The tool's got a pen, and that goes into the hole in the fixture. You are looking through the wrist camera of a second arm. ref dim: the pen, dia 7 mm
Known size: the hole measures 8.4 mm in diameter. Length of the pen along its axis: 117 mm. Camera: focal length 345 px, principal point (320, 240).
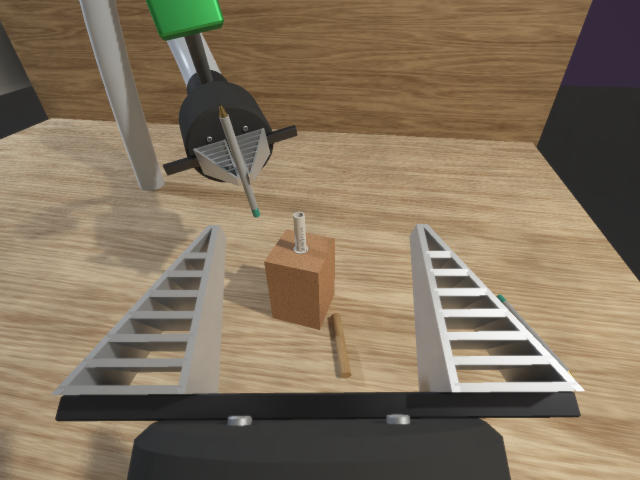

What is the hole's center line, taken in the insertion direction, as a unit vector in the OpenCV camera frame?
[0.02, 0.79, 0.61]
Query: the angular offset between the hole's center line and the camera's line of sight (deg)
57 deg
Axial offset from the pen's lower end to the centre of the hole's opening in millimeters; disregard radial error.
1.8 mm
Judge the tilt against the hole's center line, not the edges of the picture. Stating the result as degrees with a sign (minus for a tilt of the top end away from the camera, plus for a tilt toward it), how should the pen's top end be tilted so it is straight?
-11°
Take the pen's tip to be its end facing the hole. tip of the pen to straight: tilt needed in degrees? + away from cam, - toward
-11°
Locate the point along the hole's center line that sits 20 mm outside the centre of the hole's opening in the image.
(297, 197)
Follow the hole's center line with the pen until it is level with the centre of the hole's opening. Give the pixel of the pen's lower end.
(257, 217)
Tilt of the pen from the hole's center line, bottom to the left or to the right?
right
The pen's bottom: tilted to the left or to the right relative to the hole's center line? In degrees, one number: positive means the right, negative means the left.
6
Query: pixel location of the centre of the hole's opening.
(298, 214)
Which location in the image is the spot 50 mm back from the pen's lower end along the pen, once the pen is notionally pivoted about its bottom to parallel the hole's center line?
(249, 168)
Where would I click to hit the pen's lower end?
(257, 215)
